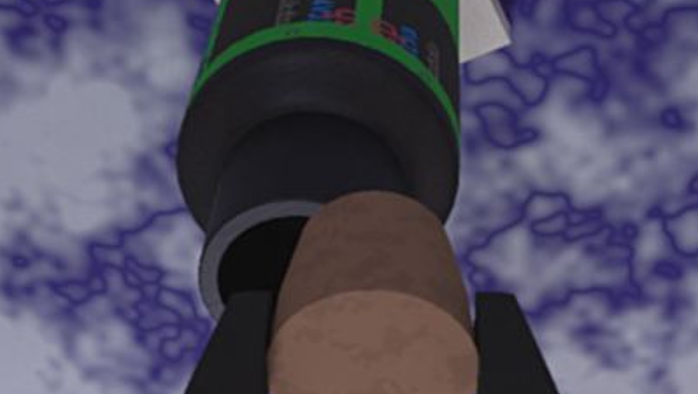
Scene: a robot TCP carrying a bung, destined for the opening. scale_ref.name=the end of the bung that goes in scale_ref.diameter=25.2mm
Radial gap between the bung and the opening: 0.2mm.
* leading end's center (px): (374, 253)
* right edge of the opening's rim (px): (384, 295)
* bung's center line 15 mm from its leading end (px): (373, 323)
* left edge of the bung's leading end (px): (298, 246)
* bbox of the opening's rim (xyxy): [217, 215, 385, 350]
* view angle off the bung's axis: 37 deg
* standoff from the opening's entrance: 11.3 mm
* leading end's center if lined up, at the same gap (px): (293, 332)
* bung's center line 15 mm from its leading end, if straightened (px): (369, 320)
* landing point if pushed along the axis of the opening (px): (378, 208)

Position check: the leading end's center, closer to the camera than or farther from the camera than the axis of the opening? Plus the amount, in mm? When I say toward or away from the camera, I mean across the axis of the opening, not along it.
15.7 mm closer

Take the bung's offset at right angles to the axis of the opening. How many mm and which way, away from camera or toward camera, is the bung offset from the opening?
15.7 mm toward the camera.

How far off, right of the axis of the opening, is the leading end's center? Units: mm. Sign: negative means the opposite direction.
+10.1

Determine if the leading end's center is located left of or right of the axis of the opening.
right

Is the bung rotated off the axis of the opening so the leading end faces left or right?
left
